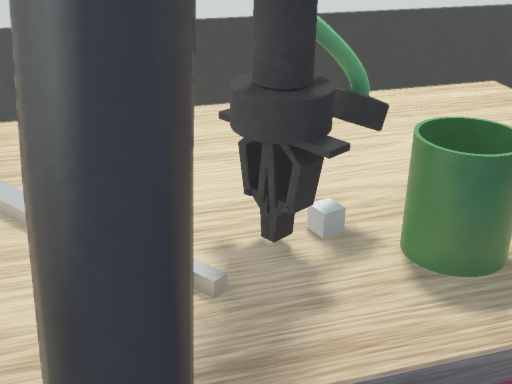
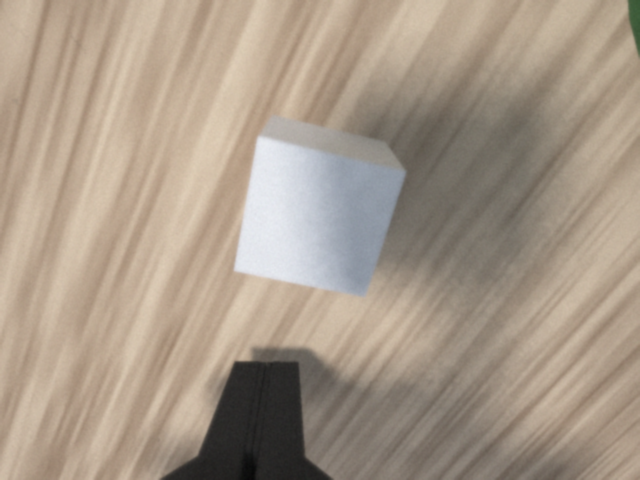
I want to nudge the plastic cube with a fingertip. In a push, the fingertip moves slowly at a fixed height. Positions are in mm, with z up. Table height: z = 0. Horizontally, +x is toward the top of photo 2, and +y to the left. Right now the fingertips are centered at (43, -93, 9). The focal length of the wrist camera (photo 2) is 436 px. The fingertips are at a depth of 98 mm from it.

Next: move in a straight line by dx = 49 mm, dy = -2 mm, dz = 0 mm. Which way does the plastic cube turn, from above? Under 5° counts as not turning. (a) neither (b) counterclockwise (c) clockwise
c

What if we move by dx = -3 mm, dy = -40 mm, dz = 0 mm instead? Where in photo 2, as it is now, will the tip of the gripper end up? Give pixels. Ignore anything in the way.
(445, 408)

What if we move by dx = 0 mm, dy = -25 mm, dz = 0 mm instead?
(381, 399)

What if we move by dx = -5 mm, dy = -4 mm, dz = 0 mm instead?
(285, 416)
